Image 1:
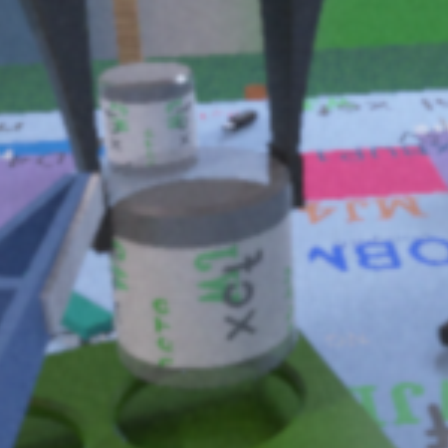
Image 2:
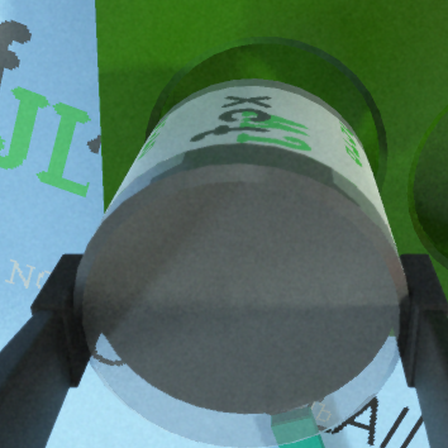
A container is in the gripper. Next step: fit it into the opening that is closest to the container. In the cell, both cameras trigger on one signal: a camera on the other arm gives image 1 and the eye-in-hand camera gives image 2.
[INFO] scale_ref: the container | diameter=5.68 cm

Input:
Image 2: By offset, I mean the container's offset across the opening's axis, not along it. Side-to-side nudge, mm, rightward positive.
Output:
2.1 mm

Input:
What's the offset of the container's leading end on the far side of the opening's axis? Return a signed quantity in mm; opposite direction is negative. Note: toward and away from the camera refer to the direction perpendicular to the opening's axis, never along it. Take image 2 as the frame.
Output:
2.0

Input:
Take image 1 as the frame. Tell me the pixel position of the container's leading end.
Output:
(209, 344)

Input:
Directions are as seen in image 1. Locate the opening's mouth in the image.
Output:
(208, 397)

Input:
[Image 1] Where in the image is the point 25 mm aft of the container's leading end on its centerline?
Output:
(203, 274)

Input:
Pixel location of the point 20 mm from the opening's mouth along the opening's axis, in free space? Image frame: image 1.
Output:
(204, 343)

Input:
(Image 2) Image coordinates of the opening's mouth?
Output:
(266, 162)

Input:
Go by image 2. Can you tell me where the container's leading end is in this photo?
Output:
(254, 194)

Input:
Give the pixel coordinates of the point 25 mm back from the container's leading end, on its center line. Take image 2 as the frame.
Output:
(250, 240)

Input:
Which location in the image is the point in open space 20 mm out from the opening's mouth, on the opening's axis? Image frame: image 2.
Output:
(264, 190)

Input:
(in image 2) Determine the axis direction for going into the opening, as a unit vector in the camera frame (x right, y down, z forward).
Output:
[0.00, -0.47, 0.88]

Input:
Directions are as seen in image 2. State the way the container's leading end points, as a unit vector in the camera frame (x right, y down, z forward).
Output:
[0.00, -0.47, 0.88]

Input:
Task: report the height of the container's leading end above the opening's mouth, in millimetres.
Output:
18.0

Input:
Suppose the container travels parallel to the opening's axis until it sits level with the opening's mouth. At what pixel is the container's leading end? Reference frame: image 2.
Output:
(257, 168)

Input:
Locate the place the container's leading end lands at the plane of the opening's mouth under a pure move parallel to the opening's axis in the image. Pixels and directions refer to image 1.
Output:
(212, 392)
